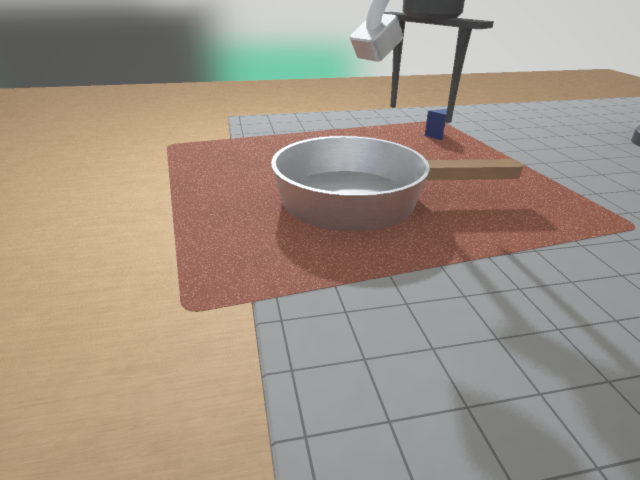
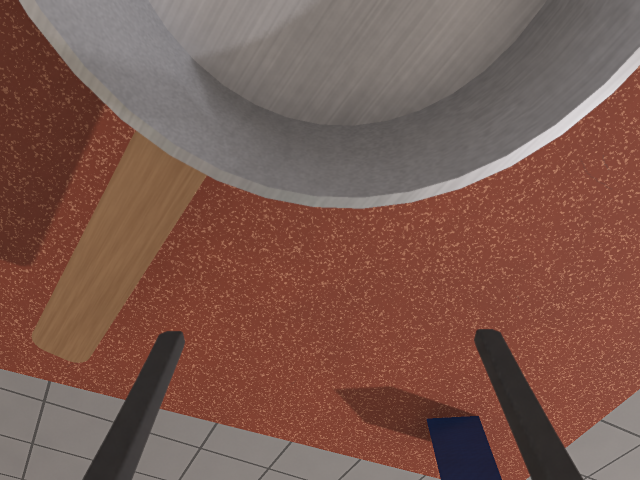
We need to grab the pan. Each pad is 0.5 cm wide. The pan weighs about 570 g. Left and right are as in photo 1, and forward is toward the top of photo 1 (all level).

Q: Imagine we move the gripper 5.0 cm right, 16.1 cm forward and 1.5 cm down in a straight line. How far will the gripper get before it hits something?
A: All the way
